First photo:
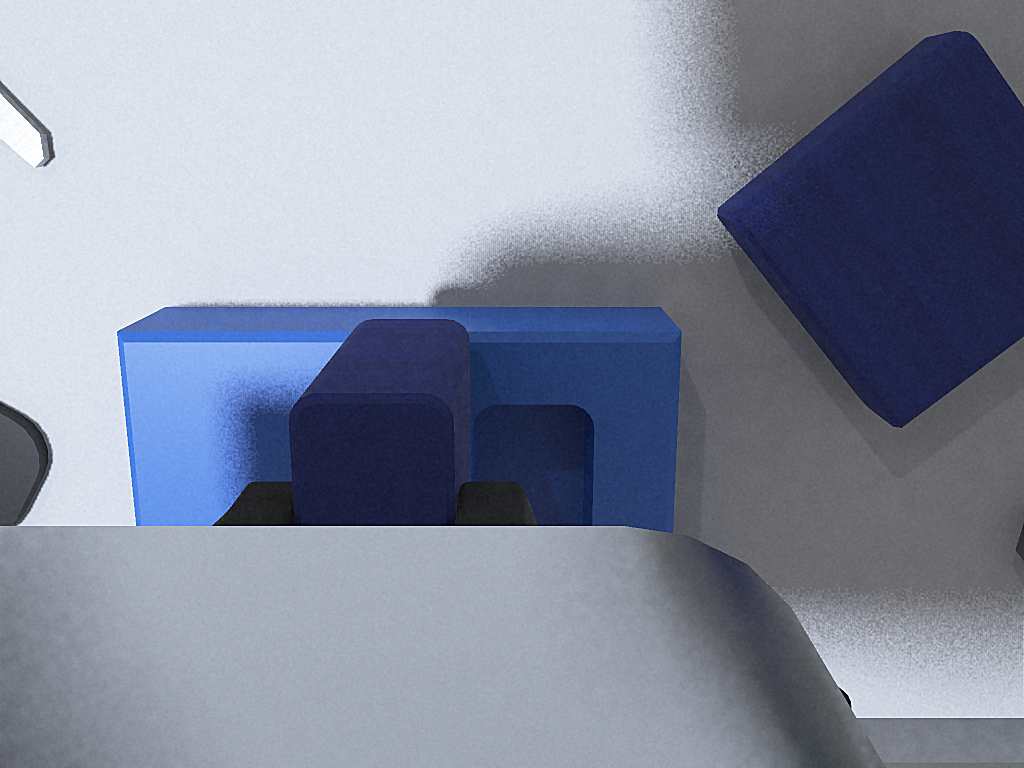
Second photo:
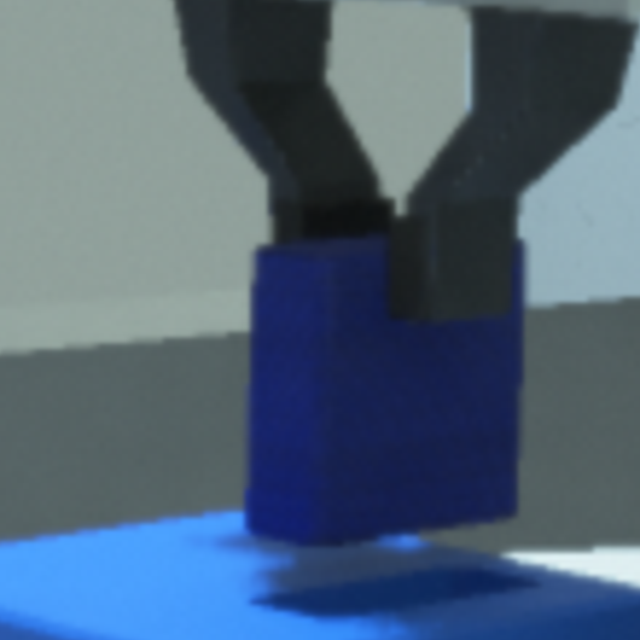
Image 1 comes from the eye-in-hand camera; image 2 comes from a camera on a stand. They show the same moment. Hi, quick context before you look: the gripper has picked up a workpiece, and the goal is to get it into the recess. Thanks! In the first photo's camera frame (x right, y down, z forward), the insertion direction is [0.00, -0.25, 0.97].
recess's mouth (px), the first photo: [532, 547]
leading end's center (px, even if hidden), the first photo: [414, 467]
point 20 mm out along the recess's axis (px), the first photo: [535, 605]
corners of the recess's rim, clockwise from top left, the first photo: [472, 404], [594, 404], [588, 679], [474, 679]
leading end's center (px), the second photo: [382, 526]
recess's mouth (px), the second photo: [397, 591]
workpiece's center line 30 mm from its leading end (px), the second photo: [389, 329]
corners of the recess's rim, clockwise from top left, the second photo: [236, 600], [460, 564], [553, 583], [328, 622]
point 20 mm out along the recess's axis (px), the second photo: [401, 456]
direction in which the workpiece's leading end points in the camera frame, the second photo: [-0.02, 0.99, 0.16]
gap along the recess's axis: 5.4 mm
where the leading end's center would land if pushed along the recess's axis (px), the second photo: [381, 561]
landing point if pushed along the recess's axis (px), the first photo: [417, 455]

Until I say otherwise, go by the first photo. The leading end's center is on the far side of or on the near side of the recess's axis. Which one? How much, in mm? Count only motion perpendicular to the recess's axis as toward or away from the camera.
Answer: near side, 13.4 mm

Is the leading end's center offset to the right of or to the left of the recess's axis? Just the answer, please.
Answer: left

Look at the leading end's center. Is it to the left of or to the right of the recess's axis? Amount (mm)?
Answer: left, 19.3 mm

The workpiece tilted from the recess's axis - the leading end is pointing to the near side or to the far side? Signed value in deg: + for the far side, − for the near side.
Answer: 0

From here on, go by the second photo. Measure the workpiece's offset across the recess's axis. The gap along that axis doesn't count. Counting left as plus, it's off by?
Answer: 2.5 mm

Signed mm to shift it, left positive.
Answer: -2.5 mm
